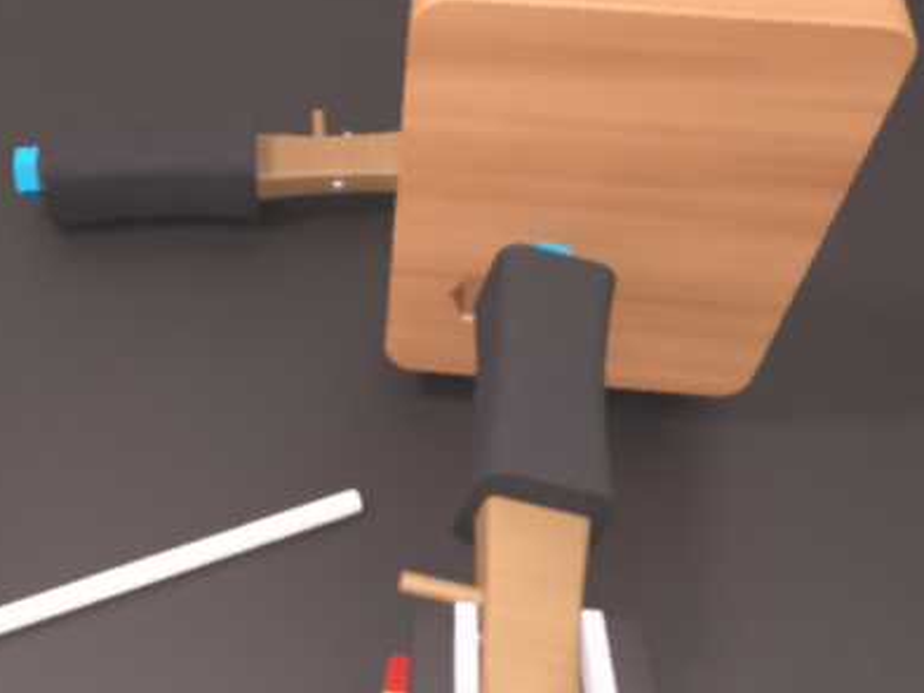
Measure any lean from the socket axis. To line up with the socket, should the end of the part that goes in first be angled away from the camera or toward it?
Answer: toward
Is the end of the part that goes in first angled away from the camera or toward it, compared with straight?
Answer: away
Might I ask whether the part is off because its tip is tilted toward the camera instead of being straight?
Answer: No
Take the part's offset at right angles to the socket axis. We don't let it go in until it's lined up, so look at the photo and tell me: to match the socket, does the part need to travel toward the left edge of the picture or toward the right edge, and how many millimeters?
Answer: Toward the left edge, 9.6 mm
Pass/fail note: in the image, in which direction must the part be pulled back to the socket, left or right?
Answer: Left
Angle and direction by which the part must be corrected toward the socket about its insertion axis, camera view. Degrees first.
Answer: 11° counterclockwise
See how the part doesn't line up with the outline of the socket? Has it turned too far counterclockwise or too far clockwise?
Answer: clockwise
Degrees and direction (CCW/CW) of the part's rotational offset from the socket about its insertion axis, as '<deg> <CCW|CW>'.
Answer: 11 CW
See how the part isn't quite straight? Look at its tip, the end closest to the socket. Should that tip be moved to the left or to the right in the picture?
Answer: Left
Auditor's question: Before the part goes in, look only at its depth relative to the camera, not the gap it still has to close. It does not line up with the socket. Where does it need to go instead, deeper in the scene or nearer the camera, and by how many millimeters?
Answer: Deeper in the scene, 8.9 mm
